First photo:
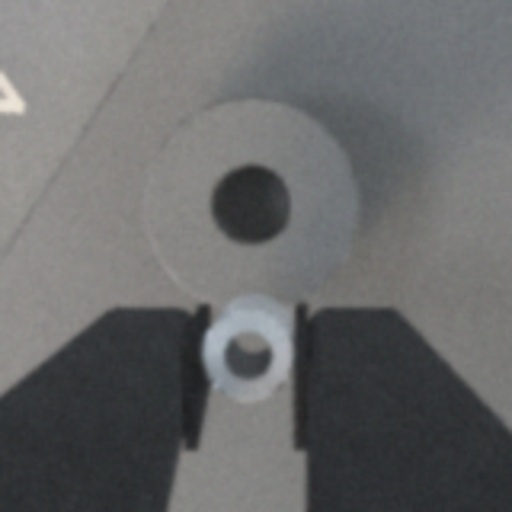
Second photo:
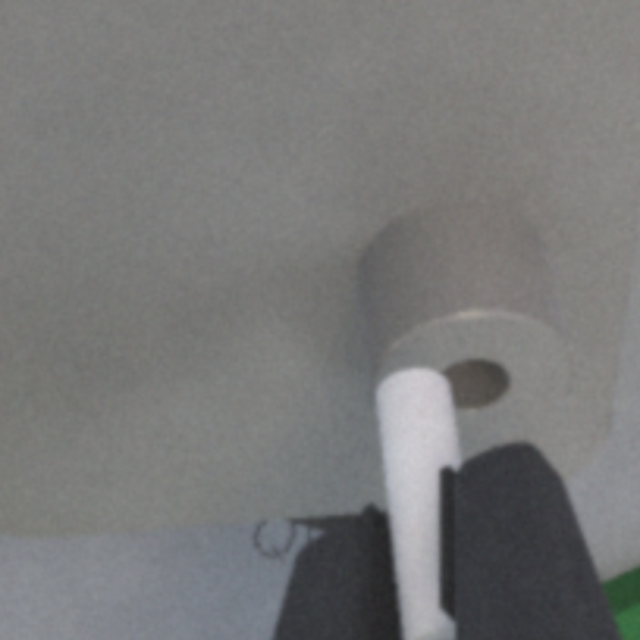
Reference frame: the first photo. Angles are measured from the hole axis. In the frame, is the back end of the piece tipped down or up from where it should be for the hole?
up
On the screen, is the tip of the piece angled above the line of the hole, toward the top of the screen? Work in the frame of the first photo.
No
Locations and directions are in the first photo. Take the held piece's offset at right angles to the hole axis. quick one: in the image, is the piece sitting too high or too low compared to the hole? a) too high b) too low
b
